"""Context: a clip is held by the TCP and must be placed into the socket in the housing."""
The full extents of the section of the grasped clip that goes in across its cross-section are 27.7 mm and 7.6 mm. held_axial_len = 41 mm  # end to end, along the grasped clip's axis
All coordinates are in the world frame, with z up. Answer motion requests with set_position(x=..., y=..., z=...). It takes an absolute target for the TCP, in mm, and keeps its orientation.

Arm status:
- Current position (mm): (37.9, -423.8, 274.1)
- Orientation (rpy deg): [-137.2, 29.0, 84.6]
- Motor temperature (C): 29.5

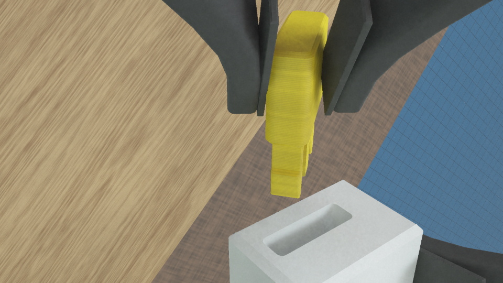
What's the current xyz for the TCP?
(37.9, -423.8, 274.1)
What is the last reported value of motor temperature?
29.5 C
